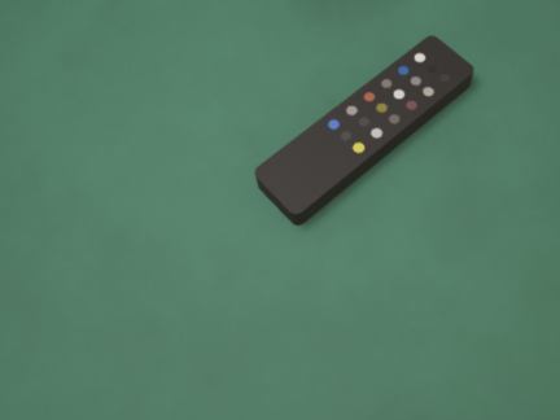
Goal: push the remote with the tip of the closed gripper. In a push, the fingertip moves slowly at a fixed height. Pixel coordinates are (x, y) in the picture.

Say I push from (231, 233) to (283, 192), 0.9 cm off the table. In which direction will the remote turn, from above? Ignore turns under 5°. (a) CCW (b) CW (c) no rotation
c
